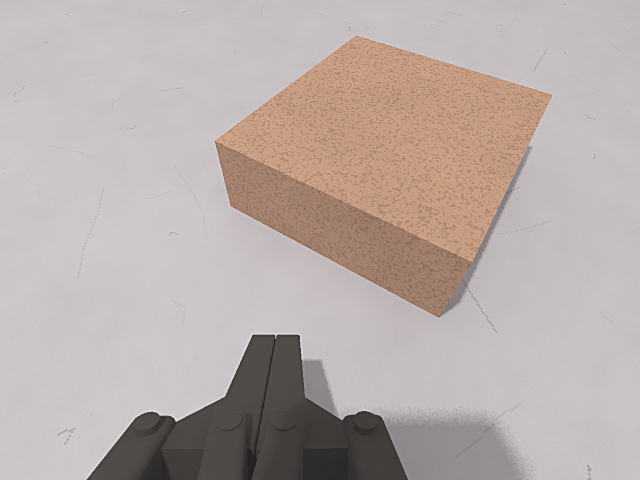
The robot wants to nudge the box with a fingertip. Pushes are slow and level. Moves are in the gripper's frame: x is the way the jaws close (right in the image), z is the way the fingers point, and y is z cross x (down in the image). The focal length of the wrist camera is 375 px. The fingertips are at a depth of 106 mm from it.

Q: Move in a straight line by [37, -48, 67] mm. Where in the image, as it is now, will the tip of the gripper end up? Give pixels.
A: [378, 162]

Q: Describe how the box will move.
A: It slides along with almost no turn.
